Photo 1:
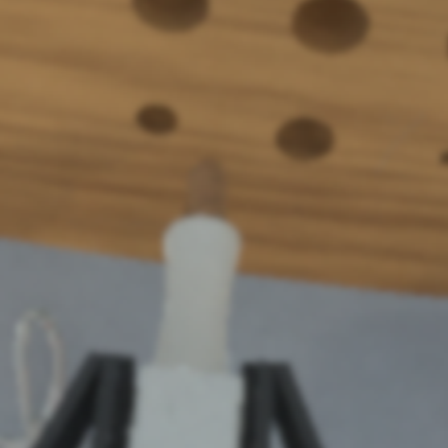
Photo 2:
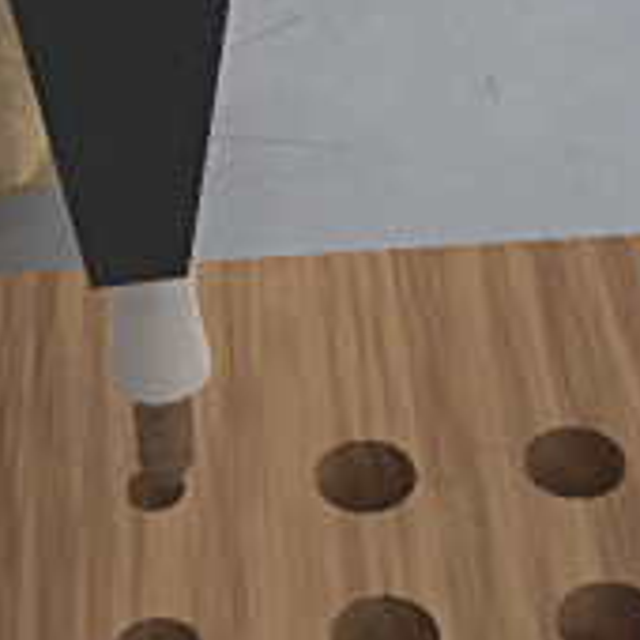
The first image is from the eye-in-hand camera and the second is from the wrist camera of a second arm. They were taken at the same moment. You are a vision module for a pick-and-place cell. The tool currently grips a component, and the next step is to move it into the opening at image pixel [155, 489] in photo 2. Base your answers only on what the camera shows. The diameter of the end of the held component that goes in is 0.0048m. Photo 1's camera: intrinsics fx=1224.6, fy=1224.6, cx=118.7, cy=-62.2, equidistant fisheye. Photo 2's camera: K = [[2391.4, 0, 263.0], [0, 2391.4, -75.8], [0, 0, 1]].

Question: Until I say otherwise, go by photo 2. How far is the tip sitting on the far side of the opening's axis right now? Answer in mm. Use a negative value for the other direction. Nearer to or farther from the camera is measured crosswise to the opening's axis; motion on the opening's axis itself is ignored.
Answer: -7.1
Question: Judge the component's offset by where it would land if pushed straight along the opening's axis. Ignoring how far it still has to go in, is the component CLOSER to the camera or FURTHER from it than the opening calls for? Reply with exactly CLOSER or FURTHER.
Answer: CLOSER
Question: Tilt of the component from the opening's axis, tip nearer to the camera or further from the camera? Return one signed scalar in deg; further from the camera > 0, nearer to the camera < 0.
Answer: +1
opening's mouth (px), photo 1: (157, 119)
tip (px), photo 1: (209, 165)
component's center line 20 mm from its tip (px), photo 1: (197, 297)
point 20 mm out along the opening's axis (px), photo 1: (136, 239)
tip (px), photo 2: (168, 475)
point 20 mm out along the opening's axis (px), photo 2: (139, 312)
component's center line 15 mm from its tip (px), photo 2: (156, 340)
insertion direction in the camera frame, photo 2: [0.04, 0.86, 0.52]
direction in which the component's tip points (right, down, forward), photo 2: [0.04, 0.84, 0.54]
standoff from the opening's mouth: 8.3 mm
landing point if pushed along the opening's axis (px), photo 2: (174, 547)
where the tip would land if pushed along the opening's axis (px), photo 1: (215, 118)
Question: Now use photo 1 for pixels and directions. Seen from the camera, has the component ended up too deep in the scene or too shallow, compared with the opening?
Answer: Too shallow
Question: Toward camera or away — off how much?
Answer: 1.6 mm toward the camera.
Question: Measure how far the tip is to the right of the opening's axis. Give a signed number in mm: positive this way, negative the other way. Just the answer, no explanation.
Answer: +7.0
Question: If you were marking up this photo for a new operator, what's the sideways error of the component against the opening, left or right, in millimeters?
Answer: Right, 7.0 mm
